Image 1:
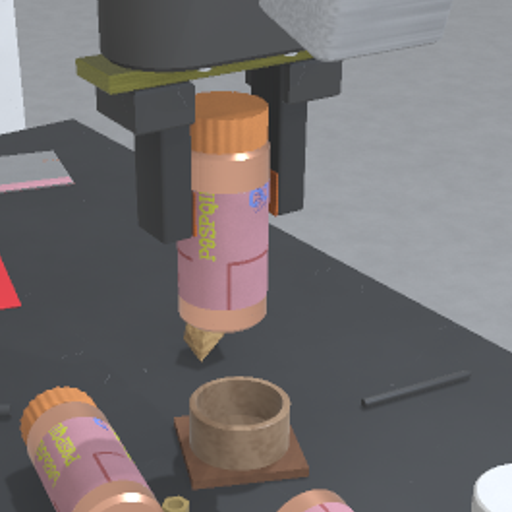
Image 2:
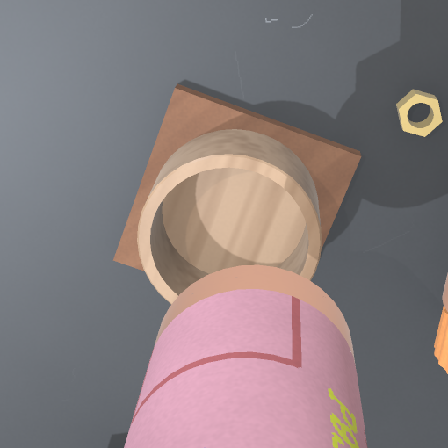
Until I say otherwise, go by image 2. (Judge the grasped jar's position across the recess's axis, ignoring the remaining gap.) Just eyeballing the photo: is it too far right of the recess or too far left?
It's too far right.
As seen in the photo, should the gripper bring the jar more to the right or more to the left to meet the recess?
It should bring it more to the left.
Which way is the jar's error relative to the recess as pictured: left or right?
Right
